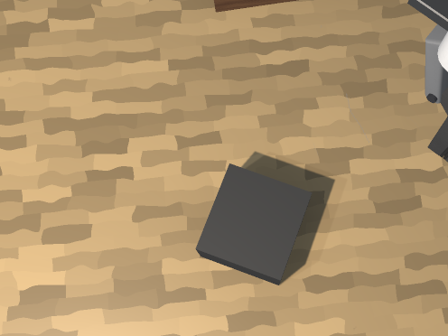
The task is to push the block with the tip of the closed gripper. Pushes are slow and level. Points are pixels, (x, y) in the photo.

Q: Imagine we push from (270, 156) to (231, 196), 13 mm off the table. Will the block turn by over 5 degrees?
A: Yes
